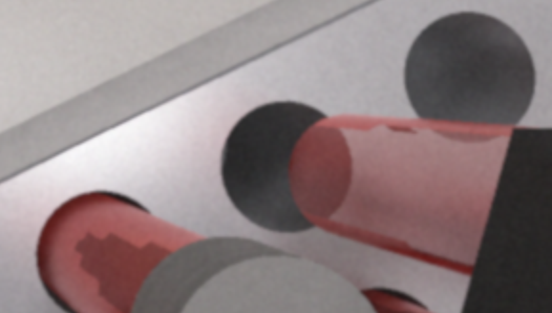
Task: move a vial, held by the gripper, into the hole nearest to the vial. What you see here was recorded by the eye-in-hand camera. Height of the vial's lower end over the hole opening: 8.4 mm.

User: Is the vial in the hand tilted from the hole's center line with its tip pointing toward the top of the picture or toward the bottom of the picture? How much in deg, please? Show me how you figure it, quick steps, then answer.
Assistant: Tip at (346, 174)
30 mm back along its center line: (487, 201)
If it were straight, that would be at (487, 201)
The difference has a component of 0.0 px toward the bottom of the picture
At about 10.54 px/mm, that's 0.0 / 10.54 = 0.0 mm
Its back end leans asin(0.0 / 30) = 0° that way
Final answer: 0°
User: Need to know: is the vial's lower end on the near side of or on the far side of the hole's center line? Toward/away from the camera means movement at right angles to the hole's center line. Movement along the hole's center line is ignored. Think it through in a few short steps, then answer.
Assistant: Tip at (346, 174), hole at (286, 166)
Gap along the axis ≈ 8.4 mm
Pushed straight in, it lands at (317, 169)
Its miss has a component of 30.8 px to the far side
Scale that way ≈ 7.92 px/mm
Offset = 30.8 / 7.92 = 3.9 mm
Final answer: far side
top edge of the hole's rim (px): (297, 101)
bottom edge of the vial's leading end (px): (337, 229)
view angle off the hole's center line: 22°
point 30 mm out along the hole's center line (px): (402, 189)
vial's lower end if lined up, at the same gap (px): (314, 172)
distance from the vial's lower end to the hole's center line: 3.9 mm
